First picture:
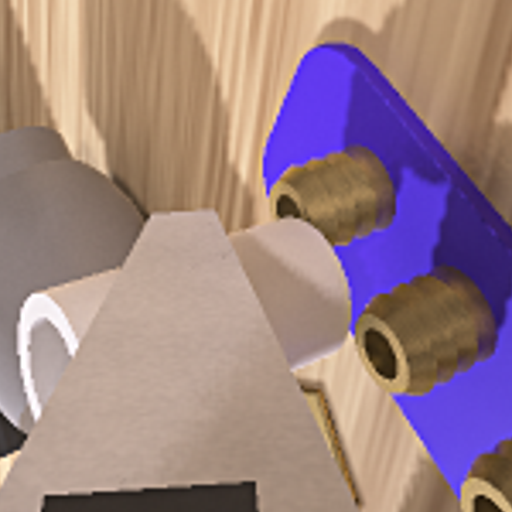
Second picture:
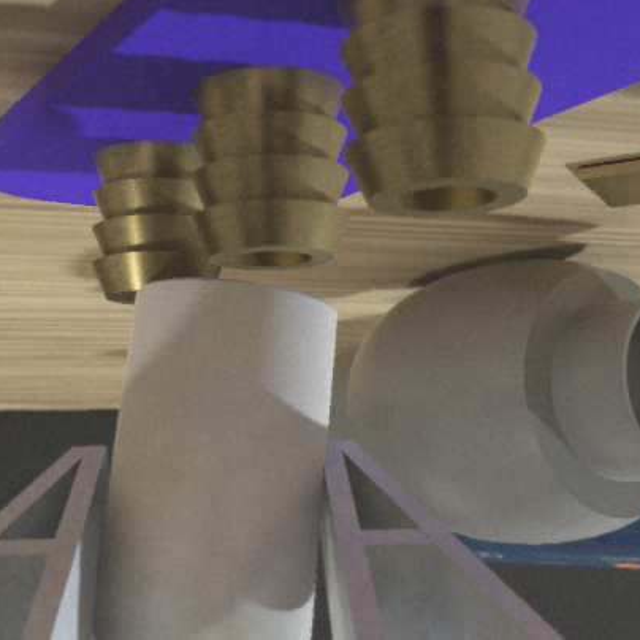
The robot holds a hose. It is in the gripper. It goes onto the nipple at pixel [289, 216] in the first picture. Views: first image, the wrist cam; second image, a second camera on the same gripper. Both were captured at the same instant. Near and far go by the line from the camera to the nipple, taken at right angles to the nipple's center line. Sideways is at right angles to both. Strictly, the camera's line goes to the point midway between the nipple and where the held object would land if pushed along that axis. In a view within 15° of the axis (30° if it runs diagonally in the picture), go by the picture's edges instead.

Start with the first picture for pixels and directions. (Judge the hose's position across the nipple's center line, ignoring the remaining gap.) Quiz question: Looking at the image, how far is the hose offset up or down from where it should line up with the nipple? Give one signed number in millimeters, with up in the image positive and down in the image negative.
-9 mm

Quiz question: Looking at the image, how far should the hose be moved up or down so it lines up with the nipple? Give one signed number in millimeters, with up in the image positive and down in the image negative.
+9 mm

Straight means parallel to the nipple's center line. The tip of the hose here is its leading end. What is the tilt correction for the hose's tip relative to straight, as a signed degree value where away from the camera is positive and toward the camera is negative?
-8°

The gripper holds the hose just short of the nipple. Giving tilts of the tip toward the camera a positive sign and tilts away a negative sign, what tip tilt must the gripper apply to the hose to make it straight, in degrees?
+8°

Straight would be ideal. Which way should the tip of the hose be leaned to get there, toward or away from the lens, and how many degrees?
Toward the lens, 8°

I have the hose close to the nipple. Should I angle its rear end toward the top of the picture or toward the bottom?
Bottom

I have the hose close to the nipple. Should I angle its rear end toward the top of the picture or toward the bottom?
Bottom
